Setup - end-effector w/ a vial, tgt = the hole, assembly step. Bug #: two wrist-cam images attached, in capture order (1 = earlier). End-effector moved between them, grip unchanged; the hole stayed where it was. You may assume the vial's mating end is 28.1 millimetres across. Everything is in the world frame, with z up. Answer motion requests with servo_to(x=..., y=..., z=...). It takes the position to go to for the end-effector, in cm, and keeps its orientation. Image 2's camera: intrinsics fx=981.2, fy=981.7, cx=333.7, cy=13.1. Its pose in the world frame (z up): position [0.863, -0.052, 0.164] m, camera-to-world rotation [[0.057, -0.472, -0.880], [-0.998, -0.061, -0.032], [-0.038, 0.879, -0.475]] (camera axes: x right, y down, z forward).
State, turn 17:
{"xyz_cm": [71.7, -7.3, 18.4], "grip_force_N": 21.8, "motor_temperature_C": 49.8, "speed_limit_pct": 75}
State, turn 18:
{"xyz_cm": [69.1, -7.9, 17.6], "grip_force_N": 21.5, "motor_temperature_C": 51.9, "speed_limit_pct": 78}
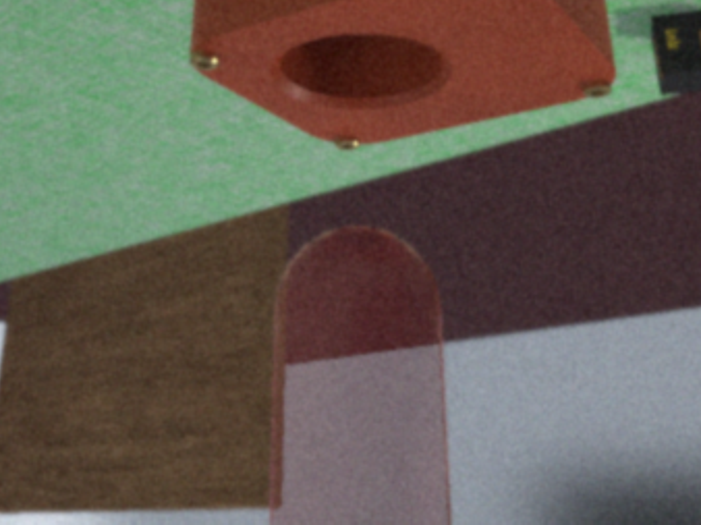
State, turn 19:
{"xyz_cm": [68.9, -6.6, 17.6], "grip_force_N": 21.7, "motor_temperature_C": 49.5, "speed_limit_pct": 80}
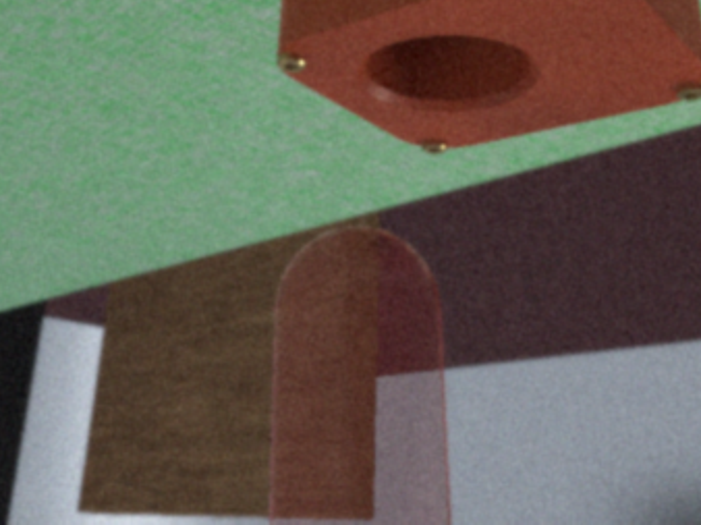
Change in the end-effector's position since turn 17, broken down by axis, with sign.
[-2.8, 0.7, -0.8]
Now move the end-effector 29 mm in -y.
servo_to(x=68.9, y=-9.5, z=17.6)
